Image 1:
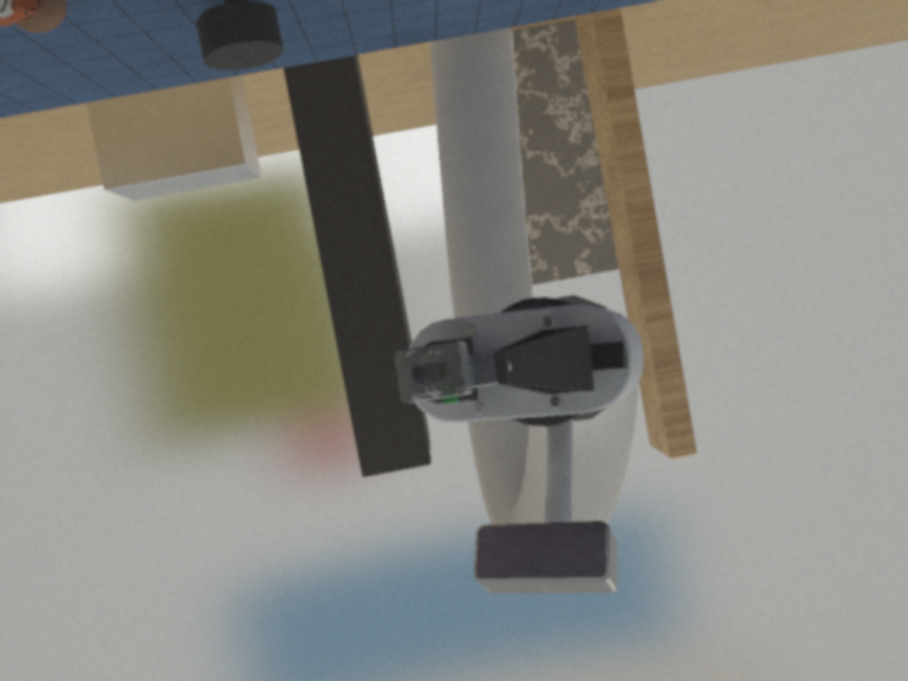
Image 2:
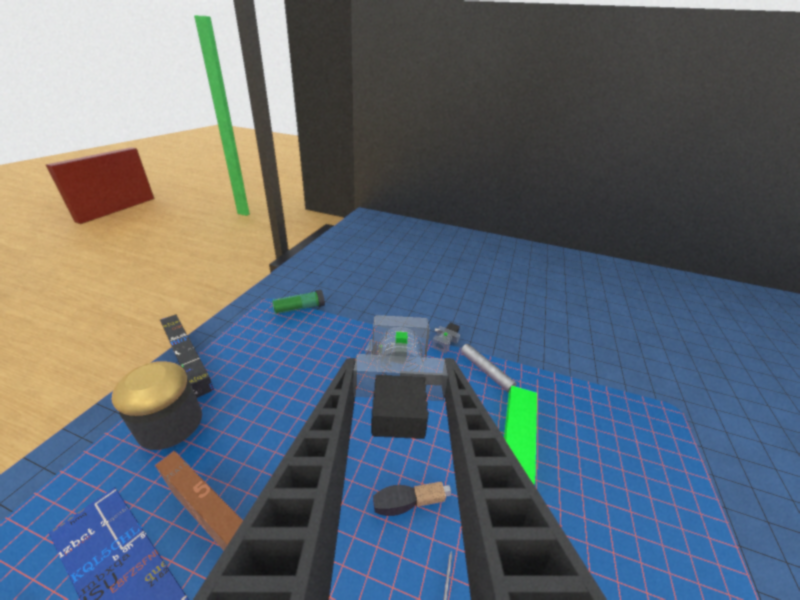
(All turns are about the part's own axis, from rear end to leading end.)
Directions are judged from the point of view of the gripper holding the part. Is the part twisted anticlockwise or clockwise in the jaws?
Clockwise
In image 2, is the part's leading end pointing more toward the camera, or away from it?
Away
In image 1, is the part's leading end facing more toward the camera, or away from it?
Toward
